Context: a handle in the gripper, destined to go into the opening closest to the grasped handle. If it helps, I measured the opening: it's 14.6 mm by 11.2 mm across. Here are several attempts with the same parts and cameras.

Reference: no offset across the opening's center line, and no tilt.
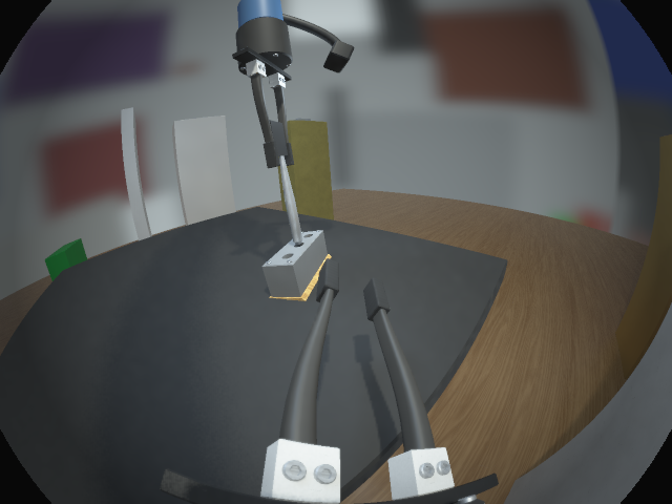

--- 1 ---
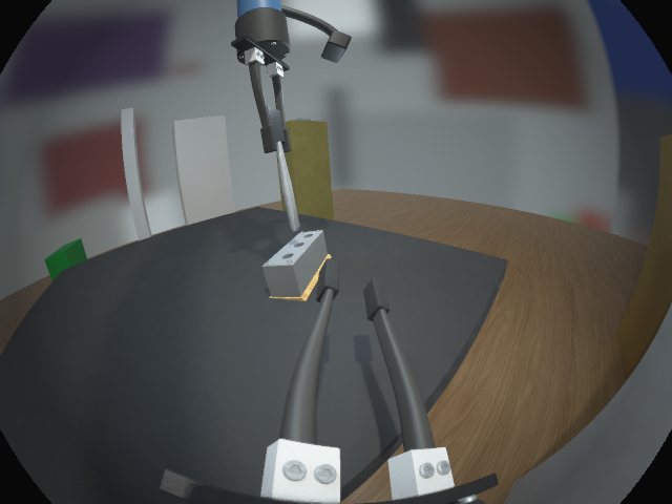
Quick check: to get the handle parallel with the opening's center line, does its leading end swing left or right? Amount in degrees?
0°
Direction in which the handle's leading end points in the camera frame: [0.16, 0.93, 0.34]

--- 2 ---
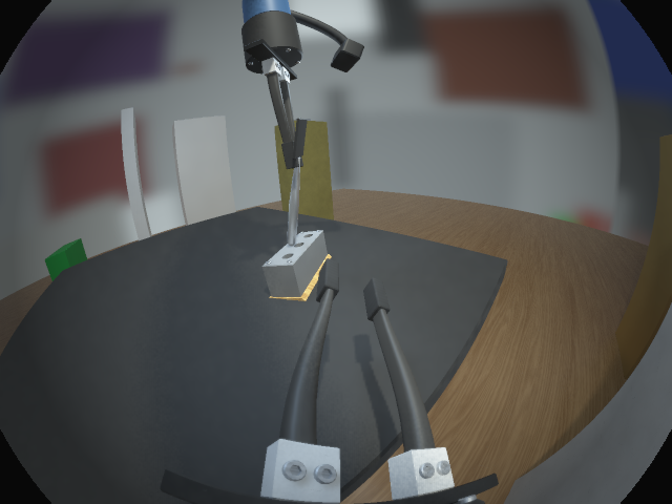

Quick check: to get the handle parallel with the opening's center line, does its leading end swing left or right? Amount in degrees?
14° right
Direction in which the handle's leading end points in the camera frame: [-0.14, 0.85, 0.51]

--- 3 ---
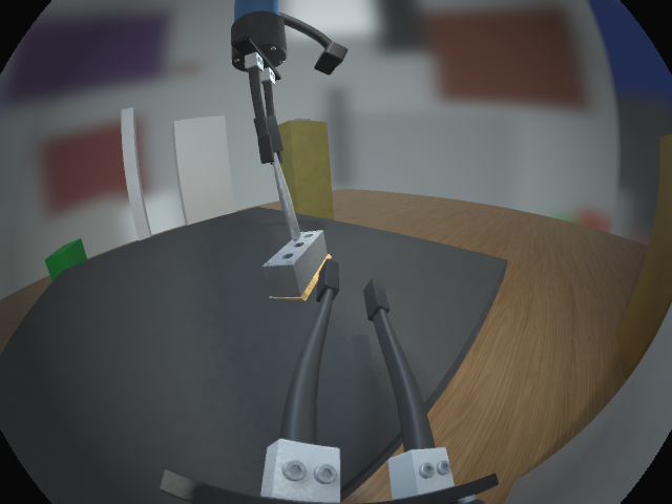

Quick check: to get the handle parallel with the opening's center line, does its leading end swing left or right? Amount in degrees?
4° left
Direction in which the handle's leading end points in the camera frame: [0.19, 0.87, 0.46]

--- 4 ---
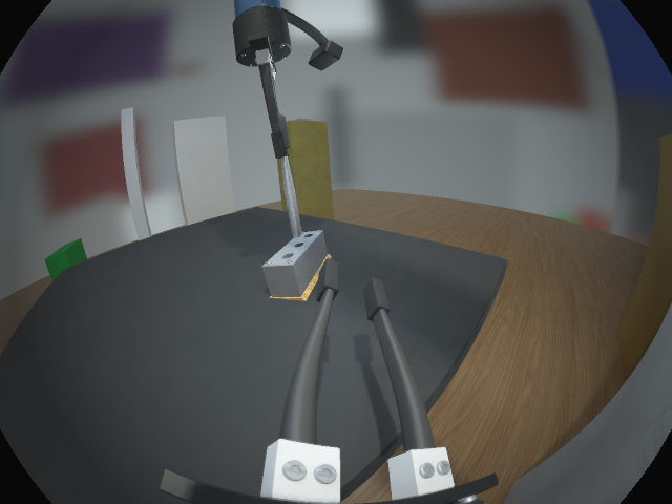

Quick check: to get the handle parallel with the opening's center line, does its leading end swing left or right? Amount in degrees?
2° right
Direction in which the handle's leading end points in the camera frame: [0.14, 0.95, 0.29]
